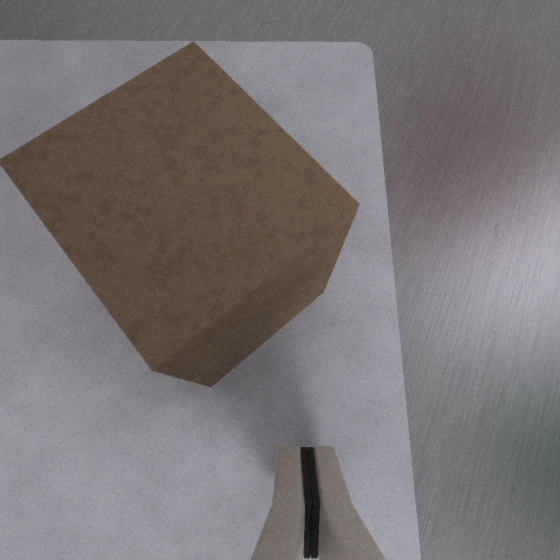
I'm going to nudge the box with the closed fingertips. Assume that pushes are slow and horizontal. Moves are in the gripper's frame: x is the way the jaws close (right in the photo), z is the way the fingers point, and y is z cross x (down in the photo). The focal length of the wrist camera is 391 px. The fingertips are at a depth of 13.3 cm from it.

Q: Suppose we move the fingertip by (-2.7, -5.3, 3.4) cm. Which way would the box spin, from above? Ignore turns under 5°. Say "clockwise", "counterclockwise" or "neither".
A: neither

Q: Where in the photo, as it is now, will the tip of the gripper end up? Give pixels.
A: (233, 293)
